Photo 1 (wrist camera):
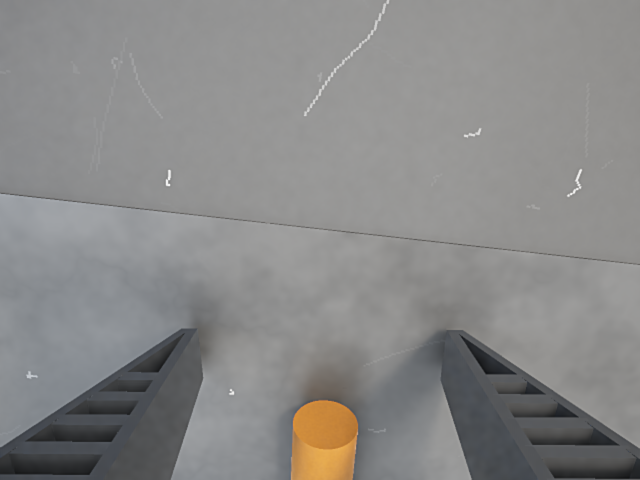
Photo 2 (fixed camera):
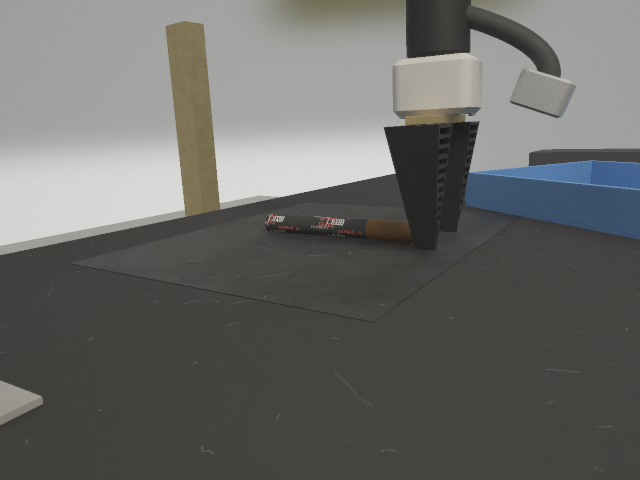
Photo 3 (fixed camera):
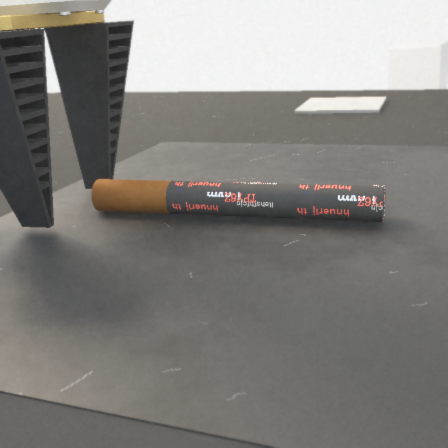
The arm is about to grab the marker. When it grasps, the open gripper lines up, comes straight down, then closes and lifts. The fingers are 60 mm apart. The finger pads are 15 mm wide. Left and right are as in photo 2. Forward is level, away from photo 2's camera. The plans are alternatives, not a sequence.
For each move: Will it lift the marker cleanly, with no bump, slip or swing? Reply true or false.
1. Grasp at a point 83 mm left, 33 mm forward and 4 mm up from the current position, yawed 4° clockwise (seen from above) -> true
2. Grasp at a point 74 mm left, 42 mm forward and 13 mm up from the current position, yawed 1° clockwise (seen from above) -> false
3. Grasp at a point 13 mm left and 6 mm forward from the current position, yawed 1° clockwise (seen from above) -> true
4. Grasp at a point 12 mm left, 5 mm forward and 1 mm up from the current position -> true
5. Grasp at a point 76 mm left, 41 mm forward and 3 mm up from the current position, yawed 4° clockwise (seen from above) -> true
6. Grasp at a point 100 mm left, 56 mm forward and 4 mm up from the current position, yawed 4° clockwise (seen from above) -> true
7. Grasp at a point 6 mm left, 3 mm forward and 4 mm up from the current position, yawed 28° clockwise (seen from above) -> false
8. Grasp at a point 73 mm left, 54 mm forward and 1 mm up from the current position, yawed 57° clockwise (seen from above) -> false
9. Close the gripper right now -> false
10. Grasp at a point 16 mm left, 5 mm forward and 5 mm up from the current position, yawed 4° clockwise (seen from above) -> true
